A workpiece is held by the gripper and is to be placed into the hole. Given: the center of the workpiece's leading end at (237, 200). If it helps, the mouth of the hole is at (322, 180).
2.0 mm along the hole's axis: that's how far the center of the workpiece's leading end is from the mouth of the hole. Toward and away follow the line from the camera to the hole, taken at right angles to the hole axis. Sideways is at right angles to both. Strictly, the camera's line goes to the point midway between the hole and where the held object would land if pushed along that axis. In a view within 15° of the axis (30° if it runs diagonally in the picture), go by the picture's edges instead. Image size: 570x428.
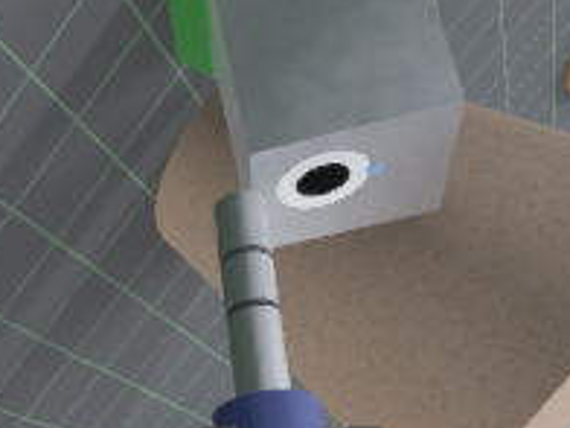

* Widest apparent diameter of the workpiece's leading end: 36 px
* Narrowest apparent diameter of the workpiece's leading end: 20 px
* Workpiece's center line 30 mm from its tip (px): (265, 411)
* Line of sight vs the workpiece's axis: 55°
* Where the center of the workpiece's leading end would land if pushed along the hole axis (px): (235, 187)
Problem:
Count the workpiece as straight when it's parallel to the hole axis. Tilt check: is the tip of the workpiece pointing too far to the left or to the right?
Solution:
right
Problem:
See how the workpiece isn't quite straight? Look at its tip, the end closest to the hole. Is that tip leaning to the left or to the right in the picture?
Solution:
Right
